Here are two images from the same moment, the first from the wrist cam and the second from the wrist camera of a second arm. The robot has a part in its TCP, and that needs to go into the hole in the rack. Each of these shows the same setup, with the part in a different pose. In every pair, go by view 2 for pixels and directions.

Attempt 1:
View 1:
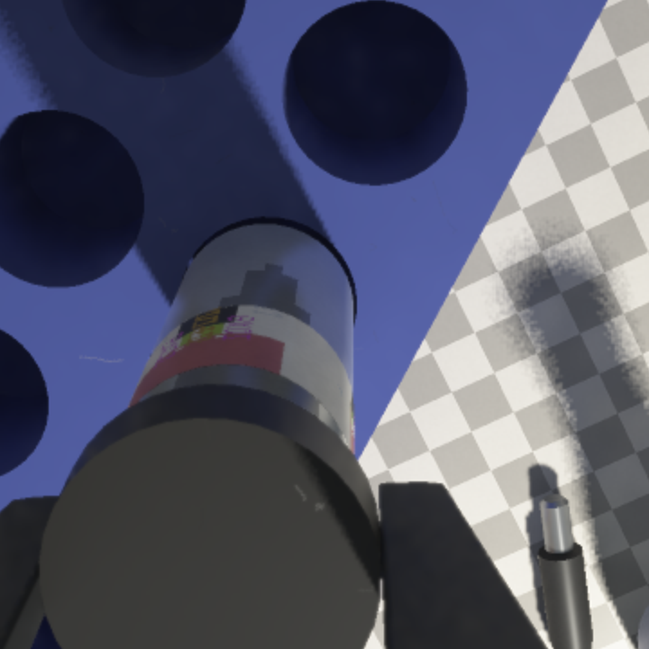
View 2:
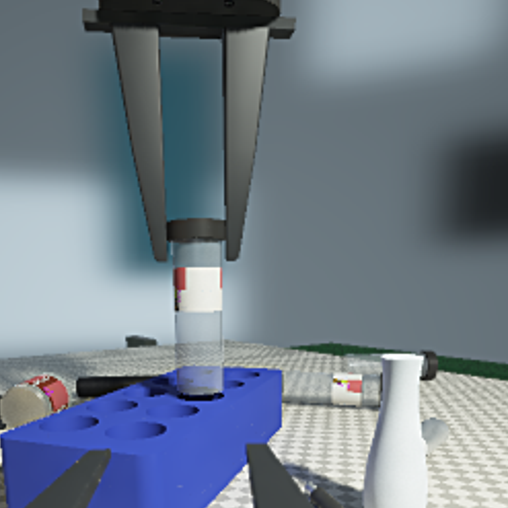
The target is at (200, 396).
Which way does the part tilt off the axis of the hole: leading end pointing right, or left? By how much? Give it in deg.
0°

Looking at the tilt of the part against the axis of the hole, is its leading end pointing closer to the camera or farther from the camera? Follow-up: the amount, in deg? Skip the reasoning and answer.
0°

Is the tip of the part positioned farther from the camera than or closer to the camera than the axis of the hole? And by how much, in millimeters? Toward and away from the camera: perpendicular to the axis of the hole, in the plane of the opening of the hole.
Farther, 0.1 mm

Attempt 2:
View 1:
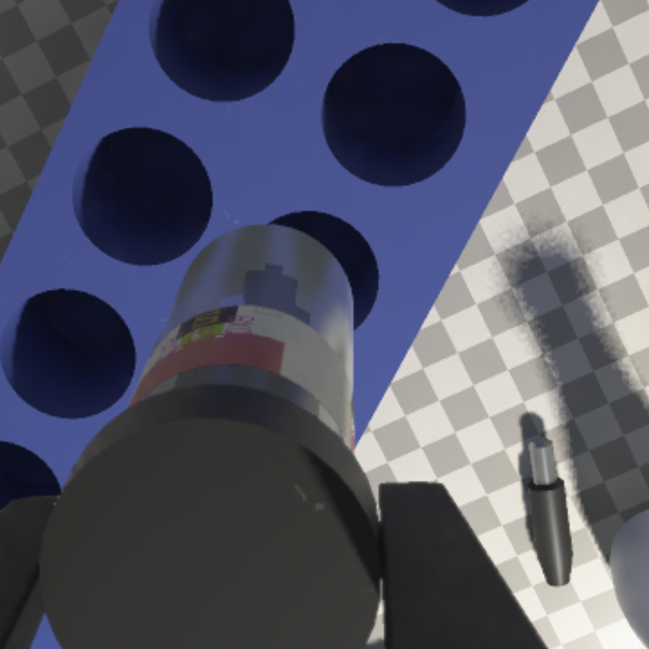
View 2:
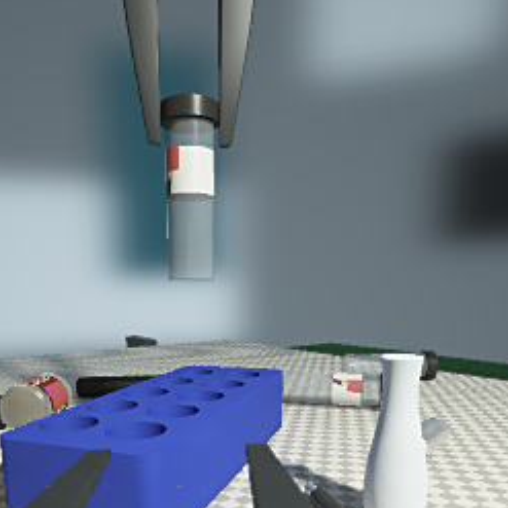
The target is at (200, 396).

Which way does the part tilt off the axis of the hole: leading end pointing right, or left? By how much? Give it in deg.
Left, 1°

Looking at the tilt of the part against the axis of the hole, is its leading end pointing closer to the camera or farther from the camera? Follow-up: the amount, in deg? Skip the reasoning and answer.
Closer, 1°

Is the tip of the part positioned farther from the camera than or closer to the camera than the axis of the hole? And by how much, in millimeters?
Farther, 13.5 mm

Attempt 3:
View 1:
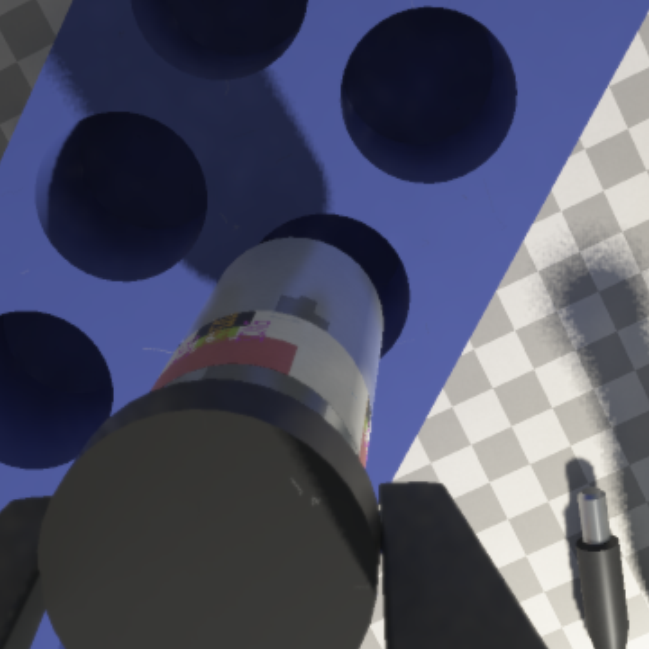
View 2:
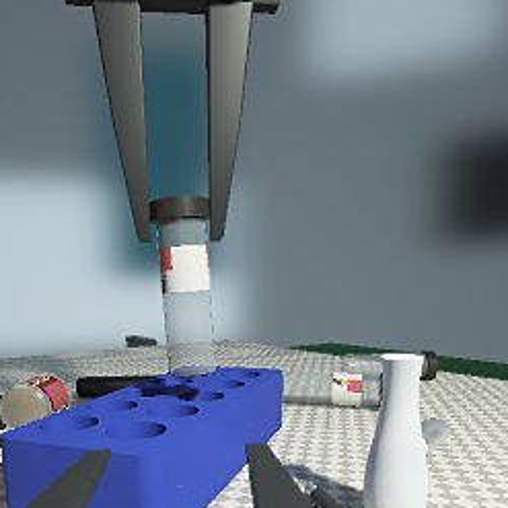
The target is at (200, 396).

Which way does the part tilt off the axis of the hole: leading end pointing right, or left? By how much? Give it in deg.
Right, 3°

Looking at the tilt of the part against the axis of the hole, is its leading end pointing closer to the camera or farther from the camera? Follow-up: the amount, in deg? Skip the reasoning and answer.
Closer, 1°

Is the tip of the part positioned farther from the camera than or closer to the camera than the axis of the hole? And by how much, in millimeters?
Closer, 0.6 mm
